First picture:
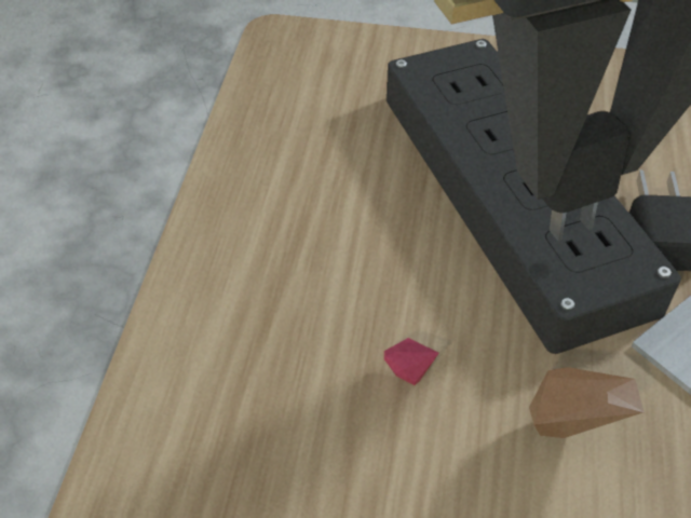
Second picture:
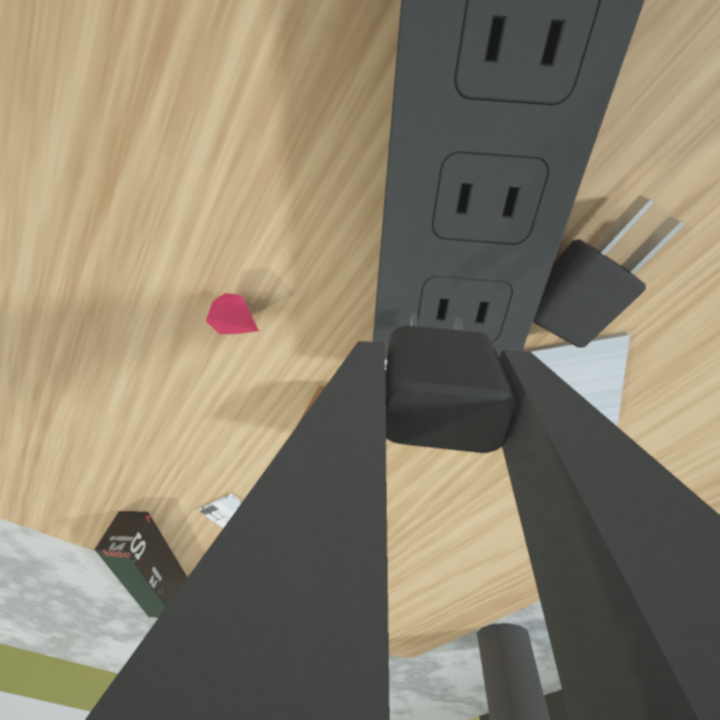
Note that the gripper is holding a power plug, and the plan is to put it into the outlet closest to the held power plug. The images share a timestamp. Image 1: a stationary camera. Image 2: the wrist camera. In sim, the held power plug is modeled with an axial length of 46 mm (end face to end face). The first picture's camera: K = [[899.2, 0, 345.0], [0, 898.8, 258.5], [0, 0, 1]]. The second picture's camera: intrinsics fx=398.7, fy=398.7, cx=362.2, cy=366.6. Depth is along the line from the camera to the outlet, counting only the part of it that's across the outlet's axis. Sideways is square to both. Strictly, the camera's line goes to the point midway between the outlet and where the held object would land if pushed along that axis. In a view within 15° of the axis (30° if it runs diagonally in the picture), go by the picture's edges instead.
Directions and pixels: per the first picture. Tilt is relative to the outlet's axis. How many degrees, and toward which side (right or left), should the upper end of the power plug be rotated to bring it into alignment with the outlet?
5° to the right
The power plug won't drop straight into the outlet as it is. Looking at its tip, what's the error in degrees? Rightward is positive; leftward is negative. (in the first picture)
+5°
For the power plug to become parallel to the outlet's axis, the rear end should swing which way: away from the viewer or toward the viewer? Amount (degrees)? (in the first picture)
1 deg toward
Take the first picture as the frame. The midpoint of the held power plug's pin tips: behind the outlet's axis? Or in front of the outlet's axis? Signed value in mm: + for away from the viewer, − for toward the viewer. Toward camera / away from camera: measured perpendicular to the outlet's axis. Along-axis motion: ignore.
-6.5
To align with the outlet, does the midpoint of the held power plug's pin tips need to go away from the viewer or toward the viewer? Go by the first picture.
Away
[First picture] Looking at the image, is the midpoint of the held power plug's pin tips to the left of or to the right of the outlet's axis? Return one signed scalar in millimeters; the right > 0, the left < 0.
-7.5
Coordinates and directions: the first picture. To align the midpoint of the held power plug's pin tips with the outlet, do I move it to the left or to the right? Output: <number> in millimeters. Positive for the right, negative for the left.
+7.5
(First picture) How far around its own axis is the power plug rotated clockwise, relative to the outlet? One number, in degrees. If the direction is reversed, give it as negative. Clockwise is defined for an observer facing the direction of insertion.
-1
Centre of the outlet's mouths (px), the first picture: (588, 243)
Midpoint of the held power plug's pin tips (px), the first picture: (570, 230)
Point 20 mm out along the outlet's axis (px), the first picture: (600, 206)
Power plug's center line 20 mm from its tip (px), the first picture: (577, 189)
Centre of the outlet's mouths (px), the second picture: (462, 311)
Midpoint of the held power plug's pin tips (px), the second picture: (434, 324)
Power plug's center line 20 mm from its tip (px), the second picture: (438, 357)
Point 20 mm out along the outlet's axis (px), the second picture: (472, 344)
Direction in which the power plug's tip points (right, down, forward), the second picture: [0.10, -0.51, 0.85]
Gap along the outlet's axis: 10.8 mm
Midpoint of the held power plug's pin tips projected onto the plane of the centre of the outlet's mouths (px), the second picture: (431, 308)
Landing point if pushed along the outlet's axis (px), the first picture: (565, 250)
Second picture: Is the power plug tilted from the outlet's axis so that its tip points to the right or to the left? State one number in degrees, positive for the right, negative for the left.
+1
